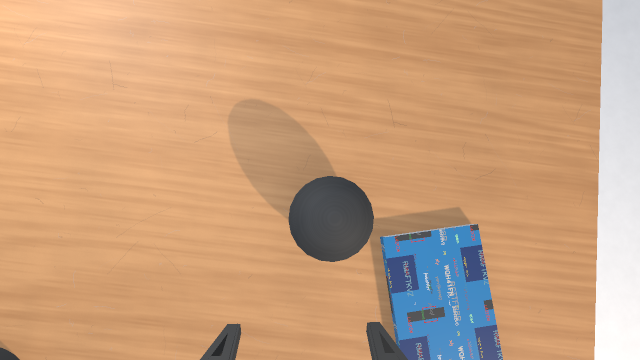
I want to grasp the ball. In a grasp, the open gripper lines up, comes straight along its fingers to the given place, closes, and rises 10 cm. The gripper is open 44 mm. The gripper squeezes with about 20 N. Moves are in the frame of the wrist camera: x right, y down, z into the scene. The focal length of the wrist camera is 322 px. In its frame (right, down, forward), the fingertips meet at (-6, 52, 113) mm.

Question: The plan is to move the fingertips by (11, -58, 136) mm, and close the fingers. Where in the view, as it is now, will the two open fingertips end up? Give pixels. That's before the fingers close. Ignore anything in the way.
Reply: (299, 171) and (355, 172)

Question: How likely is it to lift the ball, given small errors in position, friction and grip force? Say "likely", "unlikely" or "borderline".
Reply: unlikely

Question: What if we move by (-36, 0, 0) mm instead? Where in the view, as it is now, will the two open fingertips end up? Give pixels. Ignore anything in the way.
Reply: (136, 328) and (264, 326)
